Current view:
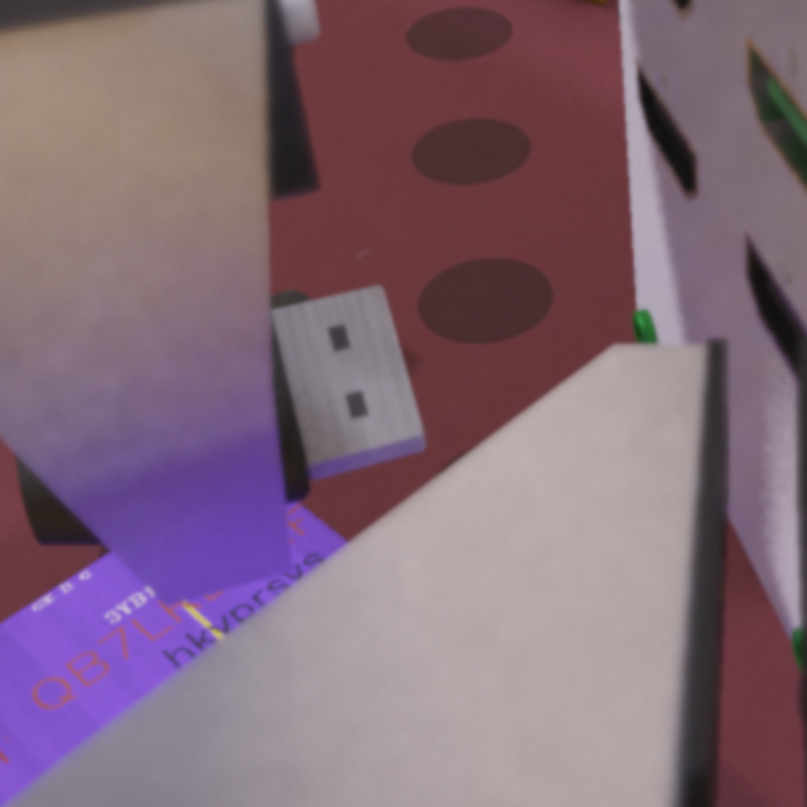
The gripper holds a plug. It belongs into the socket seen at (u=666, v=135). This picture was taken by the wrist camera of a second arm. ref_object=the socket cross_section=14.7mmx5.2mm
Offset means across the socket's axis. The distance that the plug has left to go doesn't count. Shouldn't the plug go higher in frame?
Yes
